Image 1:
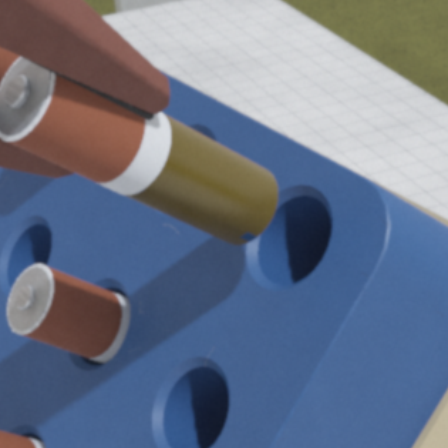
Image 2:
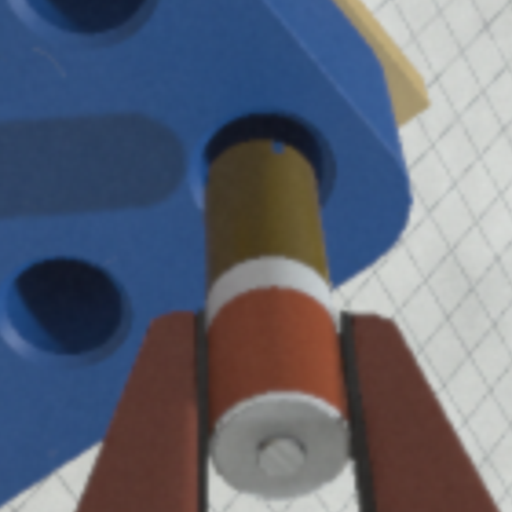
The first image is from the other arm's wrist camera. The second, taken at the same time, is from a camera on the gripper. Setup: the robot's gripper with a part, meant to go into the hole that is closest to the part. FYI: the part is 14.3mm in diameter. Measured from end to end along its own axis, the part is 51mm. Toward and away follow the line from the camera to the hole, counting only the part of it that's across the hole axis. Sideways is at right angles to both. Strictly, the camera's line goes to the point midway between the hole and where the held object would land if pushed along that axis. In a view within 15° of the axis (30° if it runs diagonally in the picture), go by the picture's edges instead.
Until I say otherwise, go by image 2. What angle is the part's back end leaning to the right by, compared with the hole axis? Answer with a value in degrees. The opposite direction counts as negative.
0.4

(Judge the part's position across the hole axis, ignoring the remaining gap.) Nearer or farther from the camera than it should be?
nearer

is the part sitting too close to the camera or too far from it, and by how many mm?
too close to the camera, 3.2 mm
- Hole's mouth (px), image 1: (288, 237)
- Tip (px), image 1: (247, 206)
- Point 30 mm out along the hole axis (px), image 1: (167, 176)
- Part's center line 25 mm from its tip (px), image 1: (144, 155)
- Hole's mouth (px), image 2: (262, 174)
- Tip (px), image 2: (259, 188)
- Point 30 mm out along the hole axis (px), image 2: (271, 301)
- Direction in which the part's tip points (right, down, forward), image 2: [-0.02, -0.60, 0.80]
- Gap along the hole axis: 9.3 mm
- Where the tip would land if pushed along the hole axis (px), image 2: (257, 153)
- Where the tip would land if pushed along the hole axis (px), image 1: (282, 224)

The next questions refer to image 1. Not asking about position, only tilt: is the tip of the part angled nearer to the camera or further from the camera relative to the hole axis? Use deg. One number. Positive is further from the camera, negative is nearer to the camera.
1.2

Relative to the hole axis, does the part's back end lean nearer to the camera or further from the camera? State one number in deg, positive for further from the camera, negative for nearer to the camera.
-1.2
